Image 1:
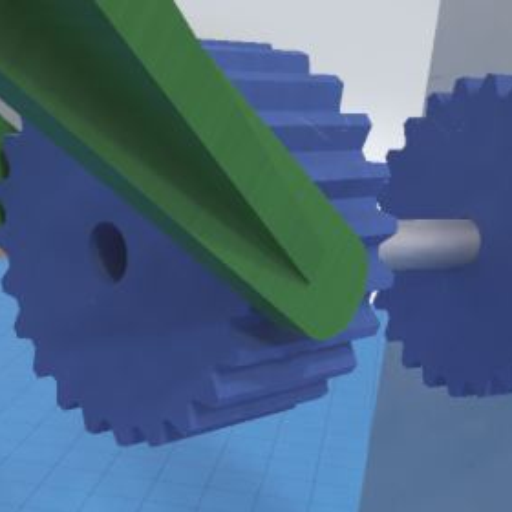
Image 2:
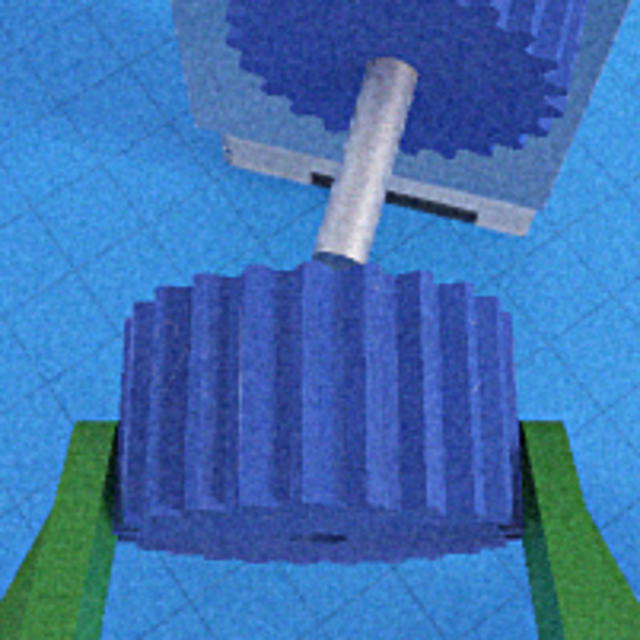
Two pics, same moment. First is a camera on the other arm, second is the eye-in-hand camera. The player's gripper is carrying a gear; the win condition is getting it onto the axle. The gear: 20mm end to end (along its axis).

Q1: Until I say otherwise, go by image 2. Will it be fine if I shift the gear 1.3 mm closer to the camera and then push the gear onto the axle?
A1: Not yet. That move goes the wrong way. Swing the gear's rear end 15.0° left, pivoting on its leading end. Move the gear 1.3 mm farther from the camera. Then push it straight on.
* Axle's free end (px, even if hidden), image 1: [309, 247]
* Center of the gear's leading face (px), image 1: [252, 237]
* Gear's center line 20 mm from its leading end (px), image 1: [109, 253]
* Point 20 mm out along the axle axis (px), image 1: [149, 252]
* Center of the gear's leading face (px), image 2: [318, 329]
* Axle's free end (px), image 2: [338, 263]
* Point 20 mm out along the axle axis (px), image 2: [285, 452]
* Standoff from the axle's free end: 7.6 mm
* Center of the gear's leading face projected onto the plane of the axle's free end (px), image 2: [338, 259]
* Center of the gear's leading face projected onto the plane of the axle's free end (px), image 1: [311, 235]
